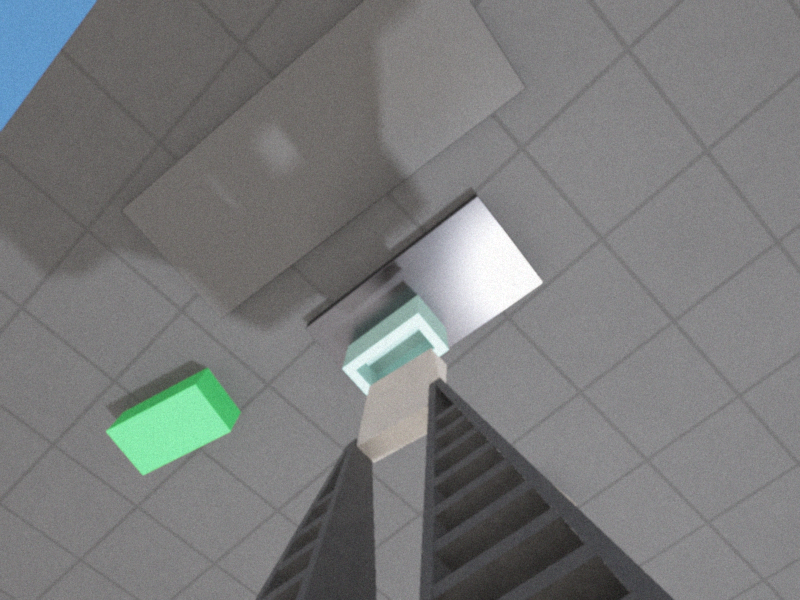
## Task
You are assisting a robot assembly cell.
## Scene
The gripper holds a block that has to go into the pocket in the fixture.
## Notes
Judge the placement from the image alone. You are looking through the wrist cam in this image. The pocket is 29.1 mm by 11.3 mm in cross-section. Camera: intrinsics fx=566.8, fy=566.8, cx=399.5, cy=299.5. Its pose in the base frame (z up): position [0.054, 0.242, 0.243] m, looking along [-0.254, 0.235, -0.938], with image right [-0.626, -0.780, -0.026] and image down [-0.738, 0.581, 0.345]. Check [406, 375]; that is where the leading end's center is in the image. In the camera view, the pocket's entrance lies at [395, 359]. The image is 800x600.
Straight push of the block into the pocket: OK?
No. Tilt the block's rear end 2.9° to the right and 9.7° toward the viewer, pivoting on its leading end. Move the block 4.4 mm to the left and 8.6 mm away from the viewer. Then slide it straight in.
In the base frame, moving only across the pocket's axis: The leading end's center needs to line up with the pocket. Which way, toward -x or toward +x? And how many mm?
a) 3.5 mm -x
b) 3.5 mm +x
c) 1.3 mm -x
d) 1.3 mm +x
a
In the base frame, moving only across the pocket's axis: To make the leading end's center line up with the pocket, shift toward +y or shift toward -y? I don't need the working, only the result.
+y
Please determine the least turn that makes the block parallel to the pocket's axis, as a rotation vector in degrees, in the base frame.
[9, 5, 0]
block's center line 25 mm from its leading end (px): [400, 429]
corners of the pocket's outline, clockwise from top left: [355, 370], [416, 325], [435, 348], [374, 391]
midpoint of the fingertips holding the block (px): [400, 420]
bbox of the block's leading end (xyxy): [368, 347, 446, 401]
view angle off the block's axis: 37.5°
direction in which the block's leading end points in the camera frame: [0.08, -0.49, 0.87]
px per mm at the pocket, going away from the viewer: 2.4
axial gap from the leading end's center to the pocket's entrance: 28.7 mm
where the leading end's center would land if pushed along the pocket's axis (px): [408, 338]
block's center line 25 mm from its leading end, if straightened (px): [405, 417]
